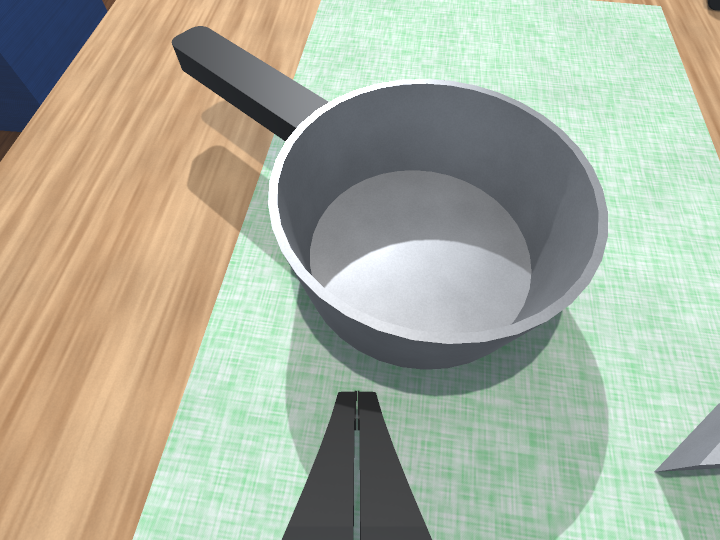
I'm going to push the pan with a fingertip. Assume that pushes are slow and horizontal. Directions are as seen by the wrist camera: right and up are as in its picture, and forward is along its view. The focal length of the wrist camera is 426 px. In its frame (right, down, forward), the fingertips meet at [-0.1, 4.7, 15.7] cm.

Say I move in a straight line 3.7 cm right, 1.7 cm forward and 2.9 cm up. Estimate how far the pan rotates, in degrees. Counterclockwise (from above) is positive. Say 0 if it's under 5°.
17

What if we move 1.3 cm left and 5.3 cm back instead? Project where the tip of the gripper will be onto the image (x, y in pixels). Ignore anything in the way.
[303, 460]

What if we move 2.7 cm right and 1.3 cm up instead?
[429, 360]

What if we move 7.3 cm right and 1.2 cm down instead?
[555, 430]
